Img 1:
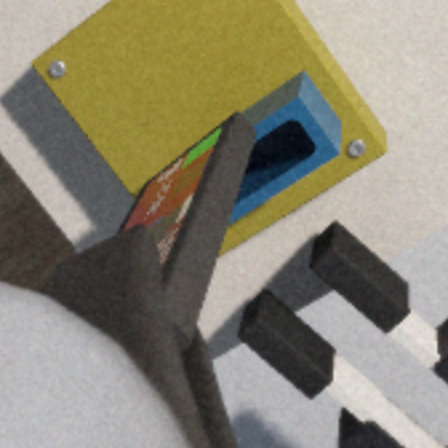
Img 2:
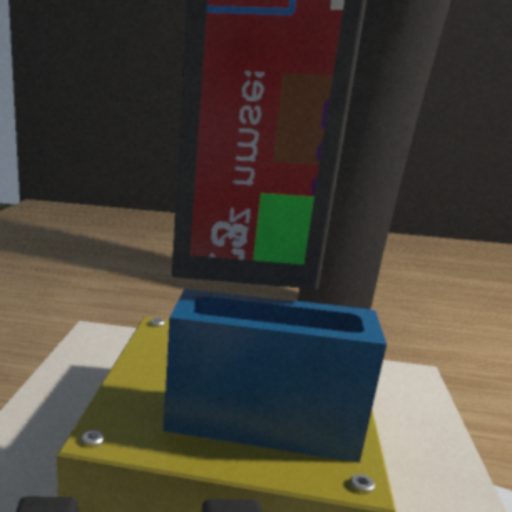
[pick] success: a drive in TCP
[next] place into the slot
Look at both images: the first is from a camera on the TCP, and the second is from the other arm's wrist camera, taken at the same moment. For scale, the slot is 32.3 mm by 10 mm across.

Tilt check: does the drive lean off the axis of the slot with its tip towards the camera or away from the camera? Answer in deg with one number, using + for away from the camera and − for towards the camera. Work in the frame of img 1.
0
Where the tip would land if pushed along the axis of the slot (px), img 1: [201, 155]
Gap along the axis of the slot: 0.34 cm
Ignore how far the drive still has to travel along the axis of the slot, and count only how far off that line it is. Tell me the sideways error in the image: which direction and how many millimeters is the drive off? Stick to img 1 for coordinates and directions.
Left, 11.8 mm
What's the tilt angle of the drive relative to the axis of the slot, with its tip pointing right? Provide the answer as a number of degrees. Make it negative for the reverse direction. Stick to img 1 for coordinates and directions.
0
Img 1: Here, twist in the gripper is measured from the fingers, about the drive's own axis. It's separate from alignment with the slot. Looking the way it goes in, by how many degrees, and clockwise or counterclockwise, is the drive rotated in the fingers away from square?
It's rotated 15° counterclockwise away from square.
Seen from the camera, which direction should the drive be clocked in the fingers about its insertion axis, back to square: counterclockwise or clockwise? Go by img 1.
clockwise
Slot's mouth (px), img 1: [249, 170]
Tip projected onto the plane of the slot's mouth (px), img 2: [242, 293]
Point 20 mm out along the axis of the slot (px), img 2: [290, 210]
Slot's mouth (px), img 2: [275, 313]
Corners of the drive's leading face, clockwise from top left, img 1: [141, 185], [238, 109], [258, 134], [161, 209]
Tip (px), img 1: [198, 160]
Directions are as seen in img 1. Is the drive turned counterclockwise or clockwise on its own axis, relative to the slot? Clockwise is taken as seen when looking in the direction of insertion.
Counterclockwise
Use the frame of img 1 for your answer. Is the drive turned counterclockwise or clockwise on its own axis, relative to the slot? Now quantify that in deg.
Counterclockwise, 4°
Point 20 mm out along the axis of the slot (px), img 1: [240, 200]
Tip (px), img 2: [243, 277]
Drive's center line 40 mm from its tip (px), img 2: [267, 65]
